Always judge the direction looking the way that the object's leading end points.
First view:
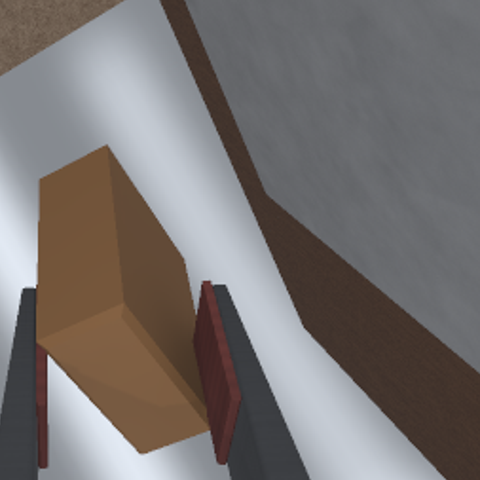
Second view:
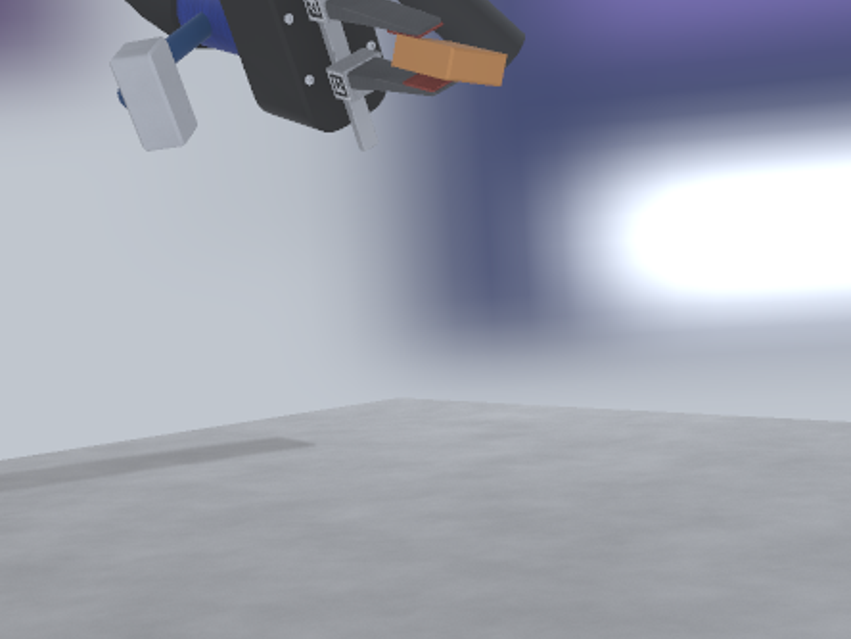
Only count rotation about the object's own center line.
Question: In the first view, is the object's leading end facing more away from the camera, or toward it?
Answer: away
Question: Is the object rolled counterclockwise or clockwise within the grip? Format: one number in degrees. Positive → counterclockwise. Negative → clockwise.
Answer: 31
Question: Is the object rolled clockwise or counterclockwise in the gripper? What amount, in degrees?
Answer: counterclockwise, 31°
